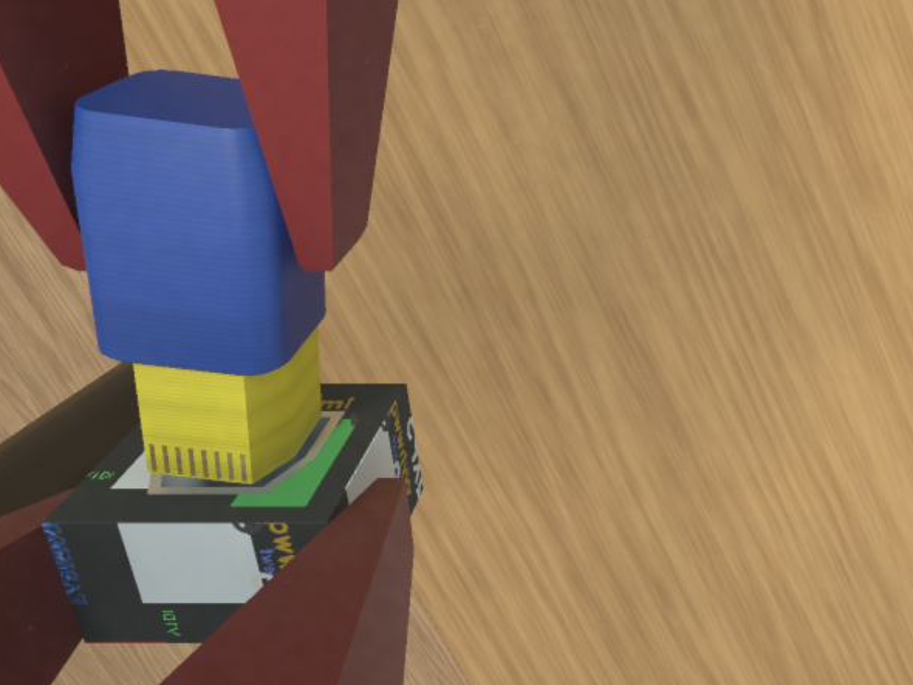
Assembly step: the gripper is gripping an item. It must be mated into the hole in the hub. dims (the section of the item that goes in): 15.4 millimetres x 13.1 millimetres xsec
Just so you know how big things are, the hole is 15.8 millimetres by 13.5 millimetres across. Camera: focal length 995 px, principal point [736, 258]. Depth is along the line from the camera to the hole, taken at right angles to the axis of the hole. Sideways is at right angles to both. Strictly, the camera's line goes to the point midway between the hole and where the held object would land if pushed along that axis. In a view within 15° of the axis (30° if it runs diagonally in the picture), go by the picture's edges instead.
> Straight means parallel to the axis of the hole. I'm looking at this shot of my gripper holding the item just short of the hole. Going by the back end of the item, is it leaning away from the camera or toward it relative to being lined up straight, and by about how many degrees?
Toward the camera, 4°

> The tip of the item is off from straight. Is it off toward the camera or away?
away

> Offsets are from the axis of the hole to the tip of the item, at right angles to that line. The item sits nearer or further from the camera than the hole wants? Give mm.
Nearer, 1.3 mm.

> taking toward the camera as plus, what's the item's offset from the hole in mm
+1.3 mm

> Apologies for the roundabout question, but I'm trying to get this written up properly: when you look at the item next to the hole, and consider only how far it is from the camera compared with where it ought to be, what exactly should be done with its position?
Move it farther from the camera

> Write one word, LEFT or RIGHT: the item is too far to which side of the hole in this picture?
LEFT

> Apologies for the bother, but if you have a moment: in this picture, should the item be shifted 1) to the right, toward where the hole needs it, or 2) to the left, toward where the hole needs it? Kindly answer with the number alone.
1

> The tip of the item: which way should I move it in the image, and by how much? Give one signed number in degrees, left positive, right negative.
-7°

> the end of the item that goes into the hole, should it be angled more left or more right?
right
